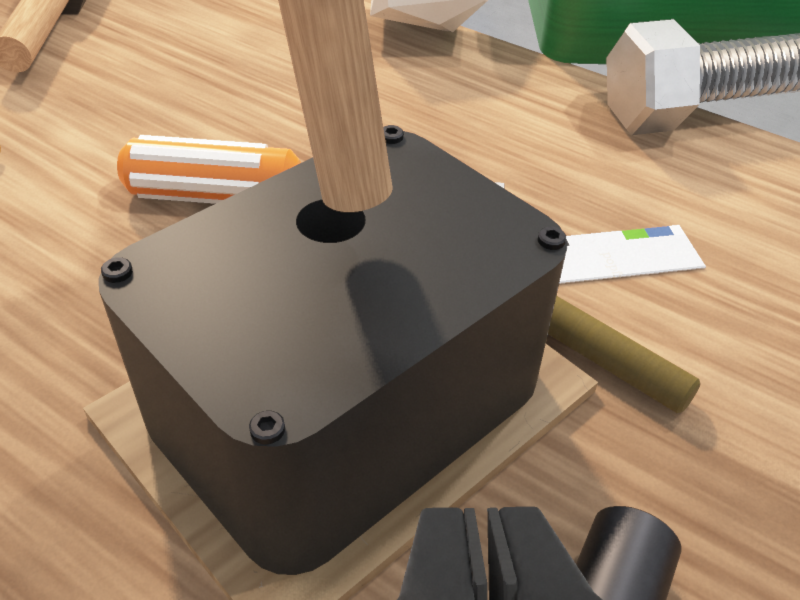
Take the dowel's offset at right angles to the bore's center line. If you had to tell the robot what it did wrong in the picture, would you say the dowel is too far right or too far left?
I'd say it's too far right.
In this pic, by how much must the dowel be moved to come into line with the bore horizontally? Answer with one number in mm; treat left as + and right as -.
+5.3 mm
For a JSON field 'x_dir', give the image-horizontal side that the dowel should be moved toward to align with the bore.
left
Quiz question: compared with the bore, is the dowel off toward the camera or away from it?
Toward it
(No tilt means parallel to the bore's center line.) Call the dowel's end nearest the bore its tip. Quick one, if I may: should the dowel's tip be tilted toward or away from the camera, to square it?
Away
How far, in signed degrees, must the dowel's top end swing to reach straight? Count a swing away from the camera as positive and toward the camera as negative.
-6°
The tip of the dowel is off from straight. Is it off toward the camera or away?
toward
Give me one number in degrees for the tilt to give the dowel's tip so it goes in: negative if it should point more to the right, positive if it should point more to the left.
+8°
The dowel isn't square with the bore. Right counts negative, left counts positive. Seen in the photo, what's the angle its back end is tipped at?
8°
